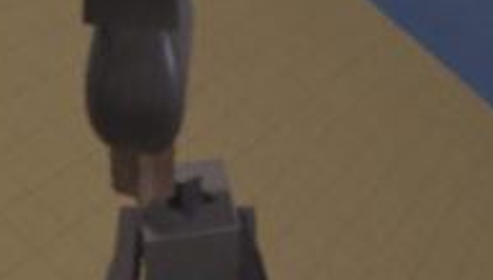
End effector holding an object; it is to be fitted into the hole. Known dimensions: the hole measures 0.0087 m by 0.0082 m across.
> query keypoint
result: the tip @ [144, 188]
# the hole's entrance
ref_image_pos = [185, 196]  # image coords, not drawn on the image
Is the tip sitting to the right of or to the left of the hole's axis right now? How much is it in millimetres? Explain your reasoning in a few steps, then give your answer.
Tip at [144, 188], hole at [185, 196]
Gap along the axis ≈ 3.0 mm
Pushed straight in, it lands at [145, 203]
Its miss has a component of 40.3 px left
Scale that way ≈ 7.41 px/mm
Offset = 40.3 / 7.41 = 5.4 mm
=> left, 5.4 mm
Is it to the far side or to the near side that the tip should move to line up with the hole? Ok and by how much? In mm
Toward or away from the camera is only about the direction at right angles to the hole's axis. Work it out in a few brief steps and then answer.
Tip at [144, 188], hole at [185, 196]
Gap along the axis ≈ 3.0 mm
Pushed straight in, it lands at [145, 203]
Its miss has a component of 4.4 px to the near side
Scale that way ≈ 5.61 px/mm
Offset = 4.4 / 5.61 = 0.8 mm
=> far side, 0.8 mm
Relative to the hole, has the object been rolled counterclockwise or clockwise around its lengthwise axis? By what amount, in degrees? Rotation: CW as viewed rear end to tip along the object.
clockwise, 13°
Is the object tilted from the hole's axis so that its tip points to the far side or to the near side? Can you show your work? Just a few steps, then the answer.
If it were straight, the object would be seen about 41° from end-on
It's seen about 36° from end-on
Its rear end leans 41 - 36 = 5° to the near side, so its tip points to the far side
=> far side
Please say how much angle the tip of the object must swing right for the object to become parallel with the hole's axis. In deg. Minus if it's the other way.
+2
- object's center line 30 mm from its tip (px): [140, 21]
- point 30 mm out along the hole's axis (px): [179, 20]
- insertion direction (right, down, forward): [0.00, 0.65, 0.76]
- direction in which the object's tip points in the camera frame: [-0.05, 0.58, 0.81]
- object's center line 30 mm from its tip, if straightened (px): [128, 5]
